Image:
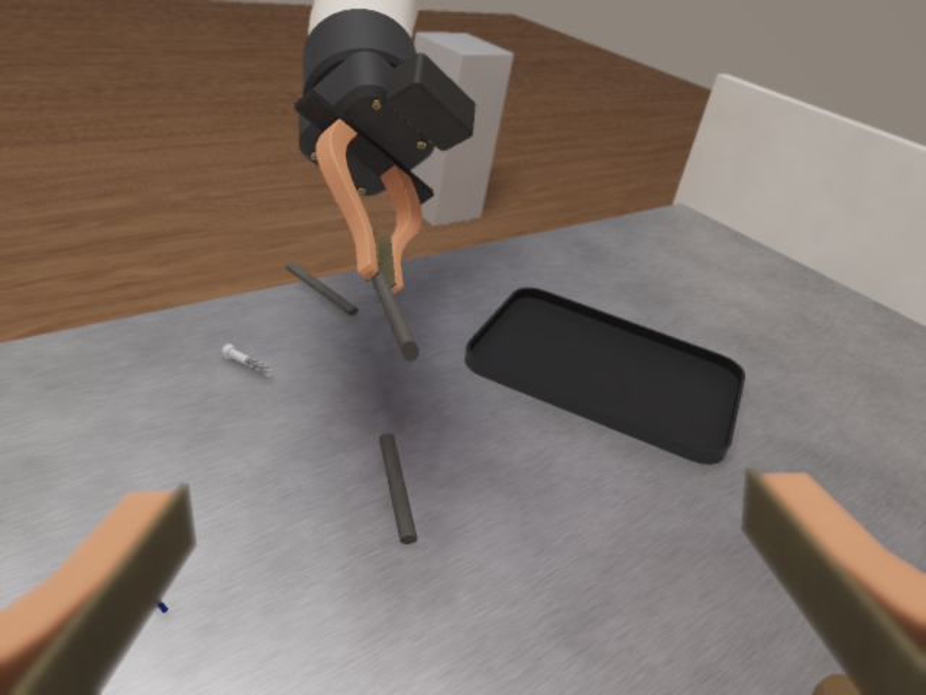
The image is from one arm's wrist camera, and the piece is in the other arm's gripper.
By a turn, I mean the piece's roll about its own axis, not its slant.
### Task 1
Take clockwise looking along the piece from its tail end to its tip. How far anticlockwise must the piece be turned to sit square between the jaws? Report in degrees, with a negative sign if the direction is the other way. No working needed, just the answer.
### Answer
-31
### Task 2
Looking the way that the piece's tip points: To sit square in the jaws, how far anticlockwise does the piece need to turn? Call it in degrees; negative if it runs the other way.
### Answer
-31
